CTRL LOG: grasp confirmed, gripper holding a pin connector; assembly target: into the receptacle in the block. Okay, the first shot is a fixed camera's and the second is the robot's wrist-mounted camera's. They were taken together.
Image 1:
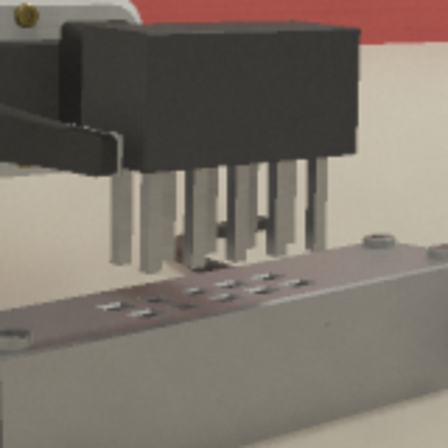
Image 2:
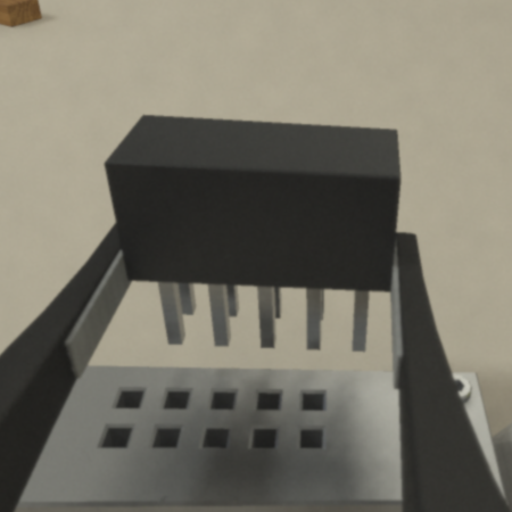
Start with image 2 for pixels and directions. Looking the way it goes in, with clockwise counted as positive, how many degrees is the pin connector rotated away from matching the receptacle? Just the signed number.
+3
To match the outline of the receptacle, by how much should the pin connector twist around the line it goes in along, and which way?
Anticlockwise, 3°.
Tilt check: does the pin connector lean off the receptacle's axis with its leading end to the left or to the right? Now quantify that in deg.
right, 1°
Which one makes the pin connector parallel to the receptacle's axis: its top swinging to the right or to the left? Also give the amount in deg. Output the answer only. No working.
right, 1°
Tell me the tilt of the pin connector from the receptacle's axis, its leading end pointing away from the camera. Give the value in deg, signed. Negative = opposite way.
-2
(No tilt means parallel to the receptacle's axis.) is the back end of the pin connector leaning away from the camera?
yes
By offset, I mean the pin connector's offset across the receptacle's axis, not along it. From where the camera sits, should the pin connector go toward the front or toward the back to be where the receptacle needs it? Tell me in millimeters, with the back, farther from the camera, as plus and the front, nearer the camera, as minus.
-11 mm
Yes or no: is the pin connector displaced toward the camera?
No
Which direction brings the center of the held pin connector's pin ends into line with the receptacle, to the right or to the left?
left
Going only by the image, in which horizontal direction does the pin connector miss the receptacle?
Rightward
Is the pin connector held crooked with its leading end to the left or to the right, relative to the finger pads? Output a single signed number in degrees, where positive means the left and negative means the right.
0
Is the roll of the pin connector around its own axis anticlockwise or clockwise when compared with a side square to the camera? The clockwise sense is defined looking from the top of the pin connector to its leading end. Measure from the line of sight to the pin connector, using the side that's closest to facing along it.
clockwise
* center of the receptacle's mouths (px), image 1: [210, 294]
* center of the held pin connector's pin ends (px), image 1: [220, 256]
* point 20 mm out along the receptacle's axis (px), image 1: [207, 176]
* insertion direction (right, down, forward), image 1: [0.01, 0.99, 0.11]
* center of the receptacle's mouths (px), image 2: [219, 417]
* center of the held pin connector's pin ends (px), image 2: [271, 328]
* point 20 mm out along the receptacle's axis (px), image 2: [212, 333]
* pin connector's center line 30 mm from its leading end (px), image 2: [265, 183]
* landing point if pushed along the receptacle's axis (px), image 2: [272, 363]
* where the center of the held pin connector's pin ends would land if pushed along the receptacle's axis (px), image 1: [222, 313]
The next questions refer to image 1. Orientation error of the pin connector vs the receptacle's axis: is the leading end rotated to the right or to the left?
left
